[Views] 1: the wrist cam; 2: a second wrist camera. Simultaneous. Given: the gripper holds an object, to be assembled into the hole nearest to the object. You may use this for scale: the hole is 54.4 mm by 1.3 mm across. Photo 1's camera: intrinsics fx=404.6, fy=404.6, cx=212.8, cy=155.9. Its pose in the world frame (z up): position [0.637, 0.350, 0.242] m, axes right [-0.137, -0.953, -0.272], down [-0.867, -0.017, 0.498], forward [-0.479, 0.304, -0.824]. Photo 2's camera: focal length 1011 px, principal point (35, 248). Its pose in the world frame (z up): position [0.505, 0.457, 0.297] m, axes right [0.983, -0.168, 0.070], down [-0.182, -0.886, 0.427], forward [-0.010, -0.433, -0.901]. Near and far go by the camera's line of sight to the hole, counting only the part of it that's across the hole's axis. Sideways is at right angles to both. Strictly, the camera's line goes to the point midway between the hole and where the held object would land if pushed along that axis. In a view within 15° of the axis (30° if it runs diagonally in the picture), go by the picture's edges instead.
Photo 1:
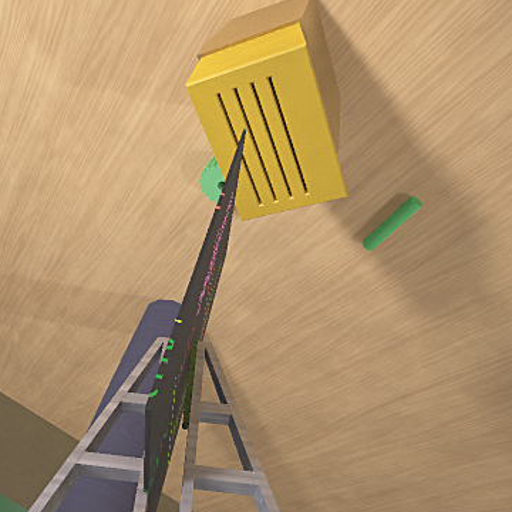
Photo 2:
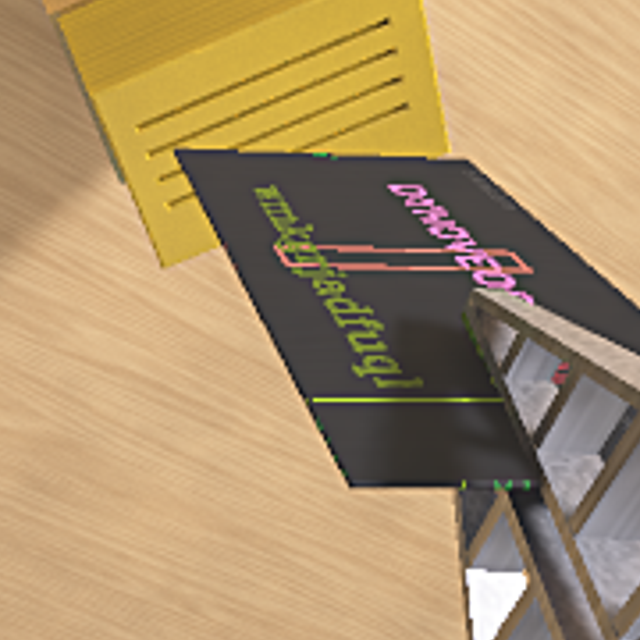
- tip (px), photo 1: (234, 197)
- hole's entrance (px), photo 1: (240, 153)
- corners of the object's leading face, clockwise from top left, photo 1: (243, 131), (246, 132), (226, 251), (224, 250)
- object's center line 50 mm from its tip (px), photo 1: (198, 316)
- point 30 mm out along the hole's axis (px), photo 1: (235, 191)
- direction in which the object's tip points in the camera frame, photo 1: [0.22, -0.49, 0.84]
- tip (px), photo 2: (322, 155)
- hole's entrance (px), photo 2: (261, 77)
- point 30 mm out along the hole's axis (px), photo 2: (314, 145)
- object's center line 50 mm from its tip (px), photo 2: (447, 303)
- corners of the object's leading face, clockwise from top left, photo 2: (181, 147), (459, 158), (458, 162), (180, 152)
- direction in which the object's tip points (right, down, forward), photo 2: [-0.09, -0.48, 0.87]
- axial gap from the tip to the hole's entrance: 3.4 cm
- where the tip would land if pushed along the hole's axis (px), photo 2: (262, 76)
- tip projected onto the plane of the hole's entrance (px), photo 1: (240, 153)

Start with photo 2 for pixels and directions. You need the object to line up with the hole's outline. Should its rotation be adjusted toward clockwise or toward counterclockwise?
It should be adjusted toward counterclockwise.

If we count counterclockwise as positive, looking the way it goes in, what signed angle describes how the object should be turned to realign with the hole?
27°

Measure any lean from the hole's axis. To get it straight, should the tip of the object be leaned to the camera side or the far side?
Lean it 6° to the camera side.

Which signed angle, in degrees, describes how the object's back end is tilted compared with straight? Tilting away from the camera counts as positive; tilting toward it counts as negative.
-6°

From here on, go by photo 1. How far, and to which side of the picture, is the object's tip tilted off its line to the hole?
5° to the right
